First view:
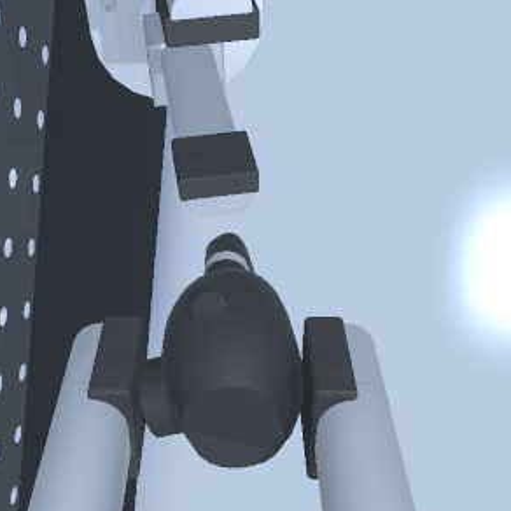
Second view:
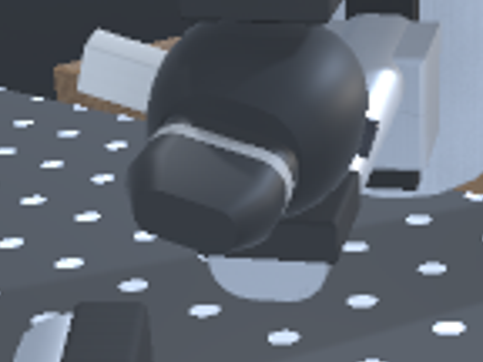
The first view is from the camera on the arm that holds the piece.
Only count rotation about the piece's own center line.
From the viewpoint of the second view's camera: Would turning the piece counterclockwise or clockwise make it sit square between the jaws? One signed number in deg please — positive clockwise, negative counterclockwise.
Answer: -16
